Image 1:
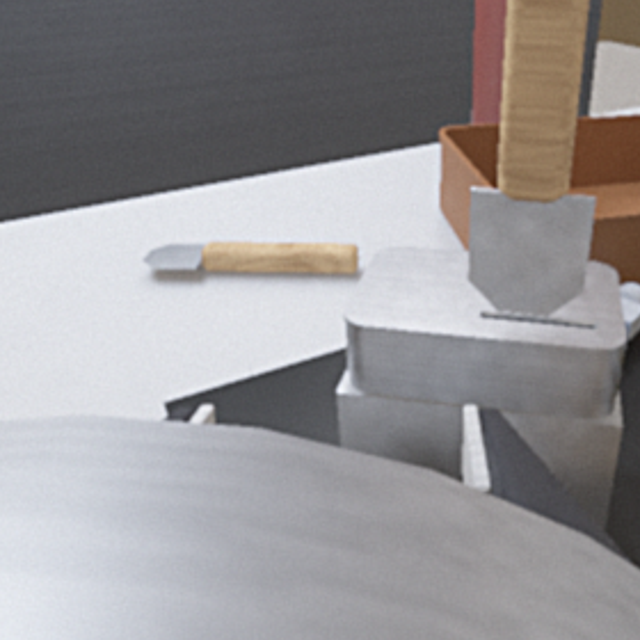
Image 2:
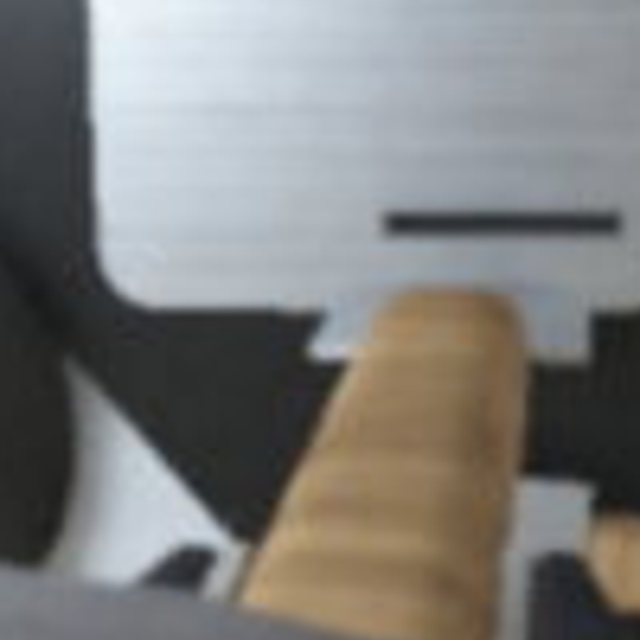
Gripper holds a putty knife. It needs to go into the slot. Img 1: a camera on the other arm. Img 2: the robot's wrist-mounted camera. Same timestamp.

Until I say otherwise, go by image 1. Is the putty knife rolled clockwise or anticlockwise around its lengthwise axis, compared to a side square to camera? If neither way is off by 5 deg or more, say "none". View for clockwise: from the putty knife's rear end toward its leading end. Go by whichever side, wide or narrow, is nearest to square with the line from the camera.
none
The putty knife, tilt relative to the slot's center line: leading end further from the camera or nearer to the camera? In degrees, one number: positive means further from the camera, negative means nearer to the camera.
1
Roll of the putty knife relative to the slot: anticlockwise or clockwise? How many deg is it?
Clockwise, 1 deg
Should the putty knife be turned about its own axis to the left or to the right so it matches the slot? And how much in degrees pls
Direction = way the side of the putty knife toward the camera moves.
Right, 1 deg
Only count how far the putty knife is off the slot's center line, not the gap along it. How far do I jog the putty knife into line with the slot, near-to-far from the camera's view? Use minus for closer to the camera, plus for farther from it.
+6 mm
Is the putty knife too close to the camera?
Yes.
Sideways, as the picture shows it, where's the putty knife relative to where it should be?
Too far left
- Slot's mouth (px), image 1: [537, 319]
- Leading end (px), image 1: [522, 313]
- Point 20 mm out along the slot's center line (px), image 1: [543, 250]
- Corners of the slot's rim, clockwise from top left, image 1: [482, 312], [594, 322], [594, 327], [481, 316]
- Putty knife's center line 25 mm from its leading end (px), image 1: [530, 221]
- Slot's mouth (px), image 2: [503, 225]
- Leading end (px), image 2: [469, 281]
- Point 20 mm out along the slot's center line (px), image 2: [495, 256]
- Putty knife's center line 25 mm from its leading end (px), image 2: [454, 334]
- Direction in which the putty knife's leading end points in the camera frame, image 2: [0.00, -0.17, 0.99]
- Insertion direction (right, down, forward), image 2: [0.00, -0.15, 0.99]
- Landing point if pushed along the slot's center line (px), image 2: [472, 272]
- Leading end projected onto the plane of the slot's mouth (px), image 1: [521, 330]
